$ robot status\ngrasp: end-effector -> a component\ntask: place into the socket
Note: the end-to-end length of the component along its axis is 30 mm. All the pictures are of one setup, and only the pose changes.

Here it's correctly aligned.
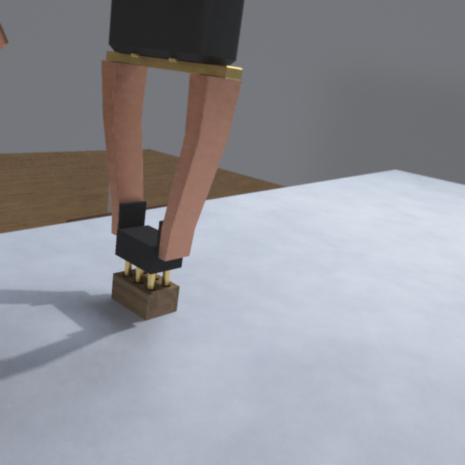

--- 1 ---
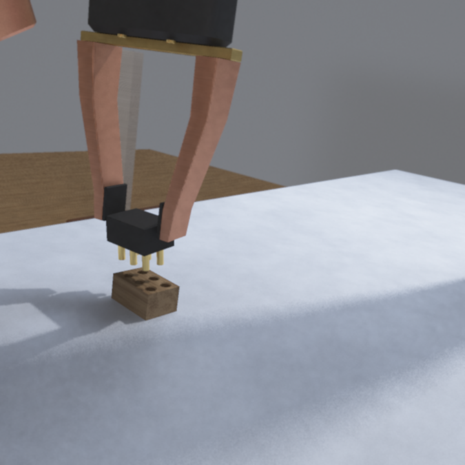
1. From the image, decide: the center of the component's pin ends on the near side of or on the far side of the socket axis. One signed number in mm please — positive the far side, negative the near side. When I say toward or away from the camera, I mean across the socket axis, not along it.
5.8

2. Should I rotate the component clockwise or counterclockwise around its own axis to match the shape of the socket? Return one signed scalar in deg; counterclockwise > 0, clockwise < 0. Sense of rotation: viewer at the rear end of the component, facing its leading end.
-2.9

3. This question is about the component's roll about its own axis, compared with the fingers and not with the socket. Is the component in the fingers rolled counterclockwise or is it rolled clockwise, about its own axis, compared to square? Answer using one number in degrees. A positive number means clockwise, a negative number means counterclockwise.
11.5

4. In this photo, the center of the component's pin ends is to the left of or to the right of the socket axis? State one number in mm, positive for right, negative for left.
-4.5

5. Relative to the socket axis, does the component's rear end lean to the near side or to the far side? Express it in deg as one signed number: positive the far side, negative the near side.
-1.9

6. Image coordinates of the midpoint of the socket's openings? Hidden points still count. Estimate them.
[146, 279]

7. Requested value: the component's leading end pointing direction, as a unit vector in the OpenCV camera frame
[-0.03, 0.94, 0.34]

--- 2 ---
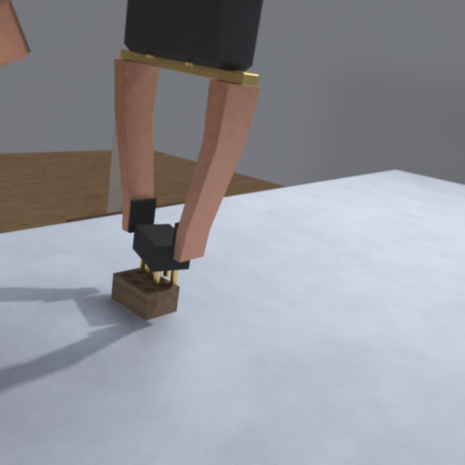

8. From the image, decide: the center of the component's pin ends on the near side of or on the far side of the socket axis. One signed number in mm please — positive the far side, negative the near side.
5.9

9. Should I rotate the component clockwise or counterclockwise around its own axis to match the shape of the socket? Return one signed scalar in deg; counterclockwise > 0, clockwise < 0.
17.2

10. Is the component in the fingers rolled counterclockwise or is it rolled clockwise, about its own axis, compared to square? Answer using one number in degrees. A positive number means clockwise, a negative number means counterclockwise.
17.2

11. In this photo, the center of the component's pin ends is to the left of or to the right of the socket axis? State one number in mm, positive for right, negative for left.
7.3

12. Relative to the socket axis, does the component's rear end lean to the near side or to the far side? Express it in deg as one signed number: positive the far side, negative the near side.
-2.5

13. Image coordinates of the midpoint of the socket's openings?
[146, 279]

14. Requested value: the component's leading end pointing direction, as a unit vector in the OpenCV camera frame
[-0.16, 0.93, 0.33]
